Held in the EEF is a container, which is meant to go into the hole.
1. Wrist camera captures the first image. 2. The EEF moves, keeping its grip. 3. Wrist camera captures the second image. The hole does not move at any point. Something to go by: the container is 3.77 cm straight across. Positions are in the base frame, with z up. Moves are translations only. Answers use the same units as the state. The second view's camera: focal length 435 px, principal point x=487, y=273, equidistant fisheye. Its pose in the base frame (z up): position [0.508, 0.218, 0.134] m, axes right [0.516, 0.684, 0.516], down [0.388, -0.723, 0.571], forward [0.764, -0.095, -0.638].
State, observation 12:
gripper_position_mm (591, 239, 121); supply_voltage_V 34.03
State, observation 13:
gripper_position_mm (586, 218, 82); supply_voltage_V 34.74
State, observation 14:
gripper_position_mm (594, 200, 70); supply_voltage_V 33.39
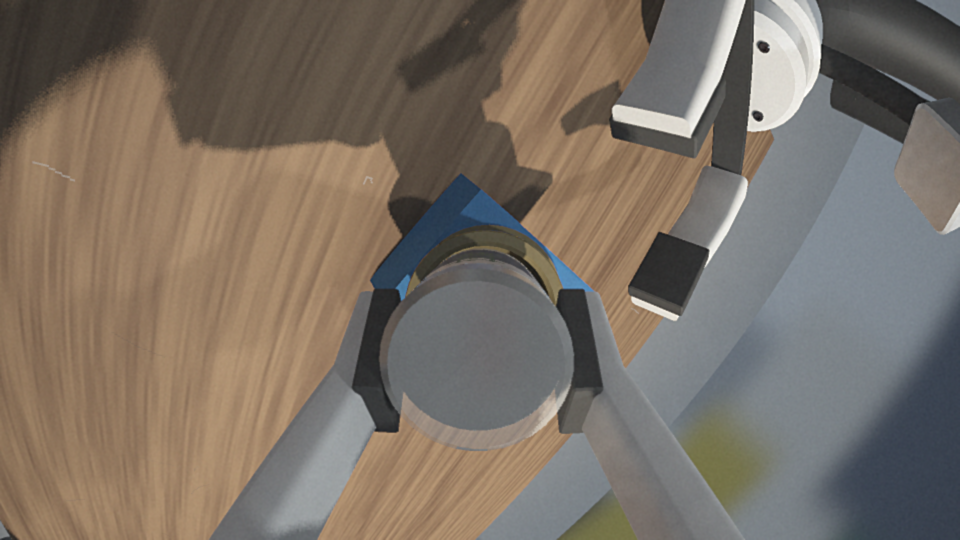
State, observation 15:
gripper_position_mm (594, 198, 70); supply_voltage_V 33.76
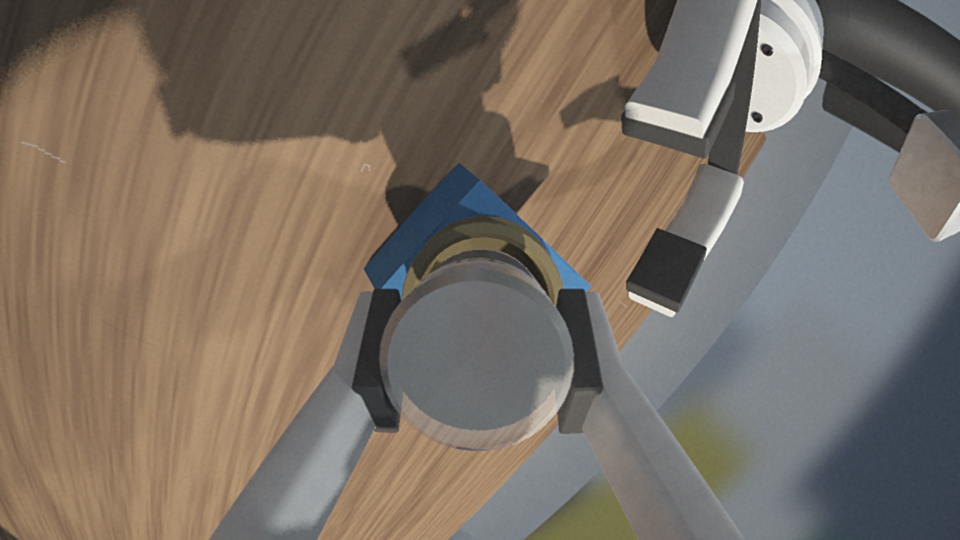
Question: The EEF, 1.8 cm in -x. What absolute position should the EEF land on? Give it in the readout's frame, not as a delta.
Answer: (576, 198, 70)

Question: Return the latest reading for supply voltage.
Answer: 33.76 V
